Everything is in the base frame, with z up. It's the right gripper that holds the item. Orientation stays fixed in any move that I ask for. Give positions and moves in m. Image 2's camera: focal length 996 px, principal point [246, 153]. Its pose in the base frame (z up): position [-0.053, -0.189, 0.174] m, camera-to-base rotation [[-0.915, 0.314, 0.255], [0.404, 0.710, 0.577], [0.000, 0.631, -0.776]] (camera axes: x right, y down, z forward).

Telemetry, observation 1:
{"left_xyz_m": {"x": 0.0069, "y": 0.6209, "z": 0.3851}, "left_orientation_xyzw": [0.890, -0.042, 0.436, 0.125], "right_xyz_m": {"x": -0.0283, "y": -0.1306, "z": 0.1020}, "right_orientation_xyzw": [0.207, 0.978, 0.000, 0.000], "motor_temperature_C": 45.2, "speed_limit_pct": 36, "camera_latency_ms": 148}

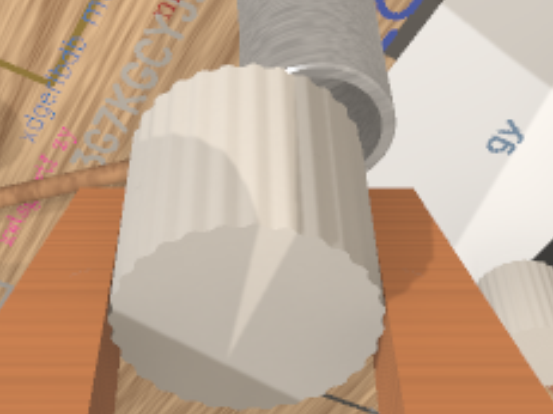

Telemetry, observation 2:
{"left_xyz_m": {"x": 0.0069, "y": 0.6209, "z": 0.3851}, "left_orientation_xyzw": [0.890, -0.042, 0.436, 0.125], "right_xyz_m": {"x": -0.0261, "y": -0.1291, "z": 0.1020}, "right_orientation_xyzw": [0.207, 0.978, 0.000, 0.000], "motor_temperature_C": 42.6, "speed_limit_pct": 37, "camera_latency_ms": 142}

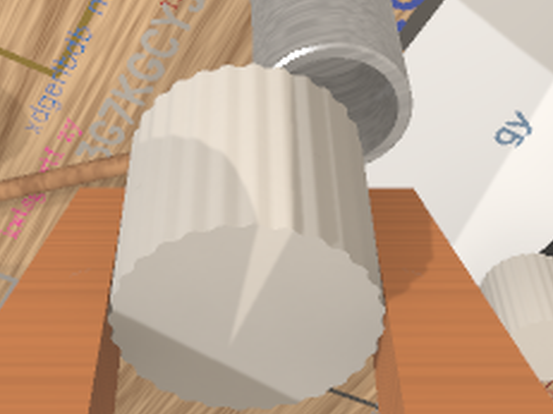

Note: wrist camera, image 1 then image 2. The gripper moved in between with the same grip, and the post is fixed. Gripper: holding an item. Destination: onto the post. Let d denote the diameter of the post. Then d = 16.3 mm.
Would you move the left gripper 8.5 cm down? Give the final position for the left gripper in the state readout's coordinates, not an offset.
{"x": 0.0069, "y": 0.6209, "z": 0.3001}
